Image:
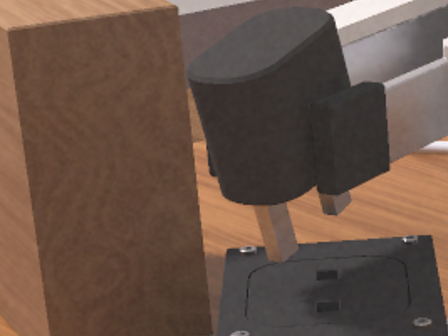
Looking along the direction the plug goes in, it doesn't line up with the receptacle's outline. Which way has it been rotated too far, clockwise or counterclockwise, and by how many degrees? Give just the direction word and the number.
clockwise 36
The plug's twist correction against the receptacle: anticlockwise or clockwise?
The twist correction is anticlockwise.
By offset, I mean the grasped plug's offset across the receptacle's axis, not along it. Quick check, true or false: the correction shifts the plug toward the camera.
True
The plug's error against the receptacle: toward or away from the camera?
Away
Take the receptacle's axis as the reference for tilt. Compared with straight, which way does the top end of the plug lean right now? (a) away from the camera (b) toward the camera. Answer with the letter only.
b
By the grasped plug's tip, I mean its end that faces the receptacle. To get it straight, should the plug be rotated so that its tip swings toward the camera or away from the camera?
Toward the camera
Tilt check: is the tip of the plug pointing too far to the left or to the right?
right
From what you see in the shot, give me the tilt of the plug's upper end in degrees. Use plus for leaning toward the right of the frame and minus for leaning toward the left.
-9°
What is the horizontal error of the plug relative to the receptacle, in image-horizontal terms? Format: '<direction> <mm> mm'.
left 2.6 mm
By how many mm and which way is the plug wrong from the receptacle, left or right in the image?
2.6 mm left
